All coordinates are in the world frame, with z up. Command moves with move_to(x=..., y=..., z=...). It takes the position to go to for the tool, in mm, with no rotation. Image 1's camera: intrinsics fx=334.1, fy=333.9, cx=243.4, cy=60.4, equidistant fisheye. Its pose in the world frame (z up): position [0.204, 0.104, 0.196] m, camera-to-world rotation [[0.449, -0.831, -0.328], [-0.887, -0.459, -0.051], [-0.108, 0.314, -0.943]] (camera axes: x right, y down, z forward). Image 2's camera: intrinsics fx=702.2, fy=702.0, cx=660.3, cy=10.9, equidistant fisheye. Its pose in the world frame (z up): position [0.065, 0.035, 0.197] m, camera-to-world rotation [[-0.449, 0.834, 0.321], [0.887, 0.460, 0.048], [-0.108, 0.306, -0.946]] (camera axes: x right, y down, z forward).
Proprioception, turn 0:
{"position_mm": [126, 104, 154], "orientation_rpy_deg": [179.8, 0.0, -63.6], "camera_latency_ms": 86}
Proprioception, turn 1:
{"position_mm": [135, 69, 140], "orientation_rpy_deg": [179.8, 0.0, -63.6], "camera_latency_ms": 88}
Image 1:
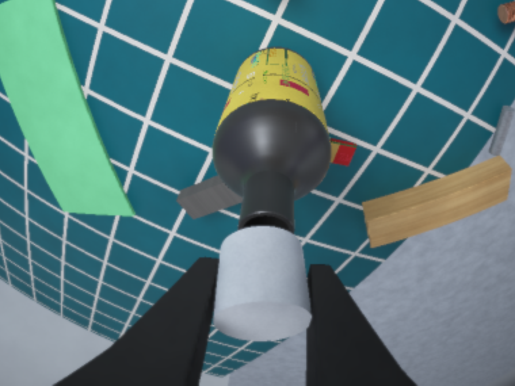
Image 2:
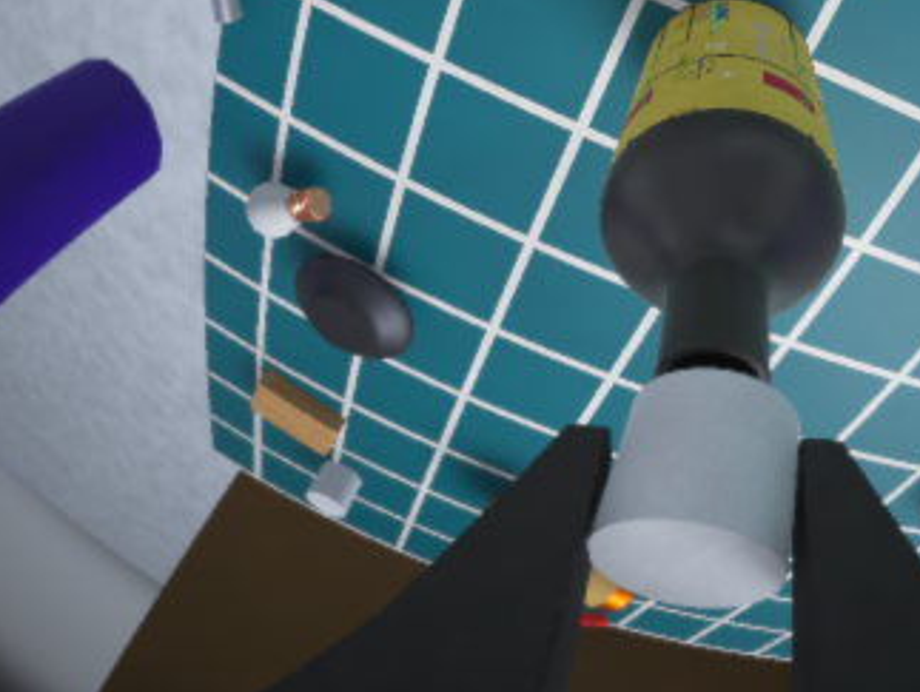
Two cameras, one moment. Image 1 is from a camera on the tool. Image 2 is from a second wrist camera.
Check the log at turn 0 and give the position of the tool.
[126, 104, 154]
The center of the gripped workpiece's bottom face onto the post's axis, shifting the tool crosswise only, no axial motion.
move_to(x=136, y=68, z=140)
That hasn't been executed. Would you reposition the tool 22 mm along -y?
move_to(x=135, y=47, z=140)
